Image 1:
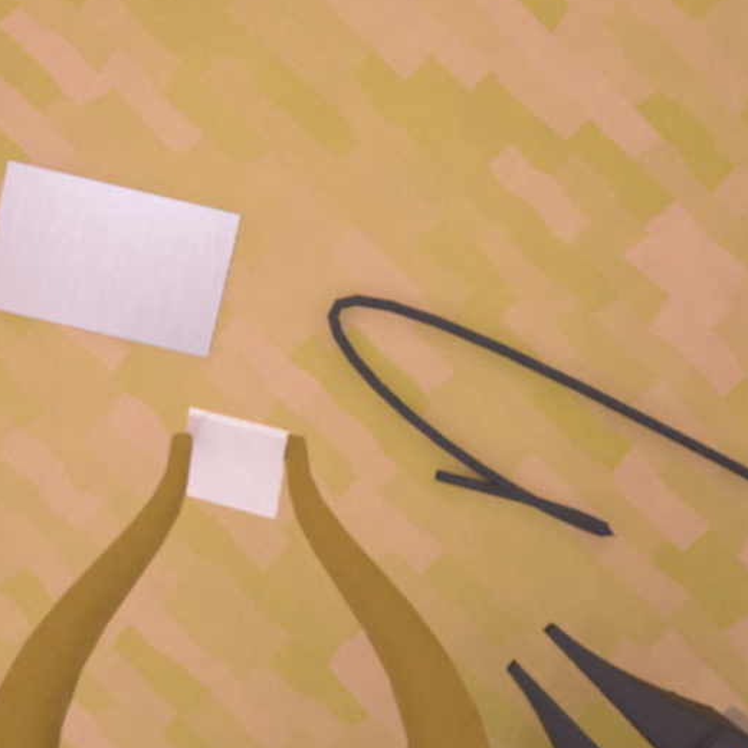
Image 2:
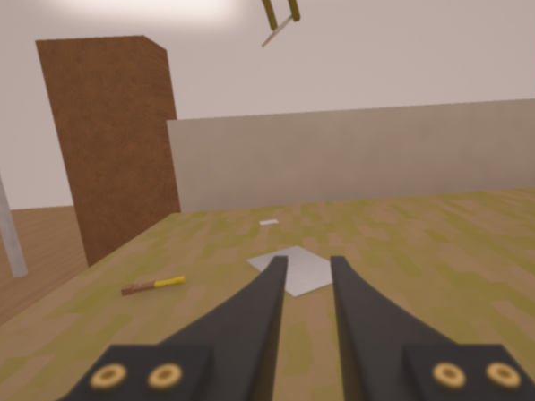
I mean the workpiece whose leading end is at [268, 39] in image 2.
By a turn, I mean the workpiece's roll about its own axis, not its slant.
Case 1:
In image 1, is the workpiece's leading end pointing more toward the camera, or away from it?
Away

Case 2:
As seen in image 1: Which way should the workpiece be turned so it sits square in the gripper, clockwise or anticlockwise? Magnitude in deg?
Anticlockwise, 15°

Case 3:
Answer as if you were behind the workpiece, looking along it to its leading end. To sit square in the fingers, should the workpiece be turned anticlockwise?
Yes
